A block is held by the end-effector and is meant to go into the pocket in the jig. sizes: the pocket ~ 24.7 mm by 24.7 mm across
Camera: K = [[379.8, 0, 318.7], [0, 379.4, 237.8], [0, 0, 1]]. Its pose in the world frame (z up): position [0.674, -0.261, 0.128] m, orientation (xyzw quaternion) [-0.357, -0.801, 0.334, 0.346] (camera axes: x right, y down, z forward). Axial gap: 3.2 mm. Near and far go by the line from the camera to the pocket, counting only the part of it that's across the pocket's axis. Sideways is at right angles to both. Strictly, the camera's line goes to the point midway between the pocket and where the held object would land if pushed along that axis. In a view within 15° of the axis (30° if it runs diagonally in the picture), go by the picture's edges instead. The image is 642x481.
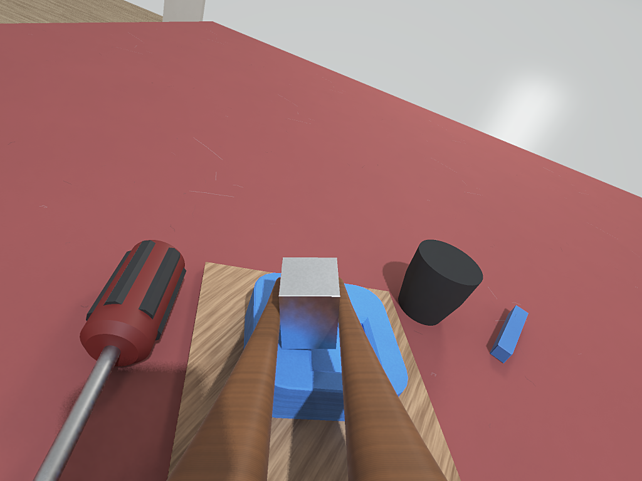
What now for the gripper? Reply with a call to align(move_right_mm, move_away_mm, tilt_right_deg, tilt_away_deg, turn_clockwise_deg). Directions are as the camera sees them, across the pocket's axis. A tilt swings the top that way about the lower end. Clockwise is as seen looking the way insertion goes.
align(13.2, 5.3, 15, 8, -6)
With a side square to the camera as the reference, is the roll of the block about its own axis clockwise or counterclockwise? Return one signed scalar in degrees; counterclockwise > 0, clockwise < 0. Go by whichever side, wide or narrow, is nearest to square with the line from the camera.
0
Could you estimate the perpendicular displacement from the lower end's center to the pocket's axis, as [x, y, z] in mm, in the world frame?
[-7.7, 11.9, 0.0]
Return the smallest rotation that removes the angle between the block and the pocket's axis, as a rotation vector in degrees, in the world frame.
[-14, -11, 0]
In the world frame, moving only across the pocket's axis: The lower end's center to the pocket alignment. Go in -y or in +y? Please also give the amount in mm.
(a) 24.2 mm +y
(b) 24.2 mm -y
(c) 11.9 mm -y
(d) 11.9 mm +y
d
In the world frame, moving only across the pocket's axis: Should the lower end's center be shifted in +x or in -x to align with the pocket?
-x
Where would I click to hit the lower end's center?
(309, 327)
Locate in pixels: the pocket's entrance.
(342, 341)
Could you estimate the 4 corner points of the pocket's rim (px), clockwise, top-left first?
(308, 312), (364, 320), (379, 372), (315, 366)
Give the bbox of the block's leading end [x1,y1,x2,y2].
[281, 308, 336, 349]
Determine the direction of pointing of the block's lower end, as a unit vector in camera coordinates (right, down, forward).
[-0.02, 0.81, 0.59]
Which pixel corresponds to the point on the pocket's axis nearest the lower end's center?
(345, 335)
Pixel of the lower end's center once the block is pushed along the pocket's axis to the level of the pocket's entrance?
(306, 333)
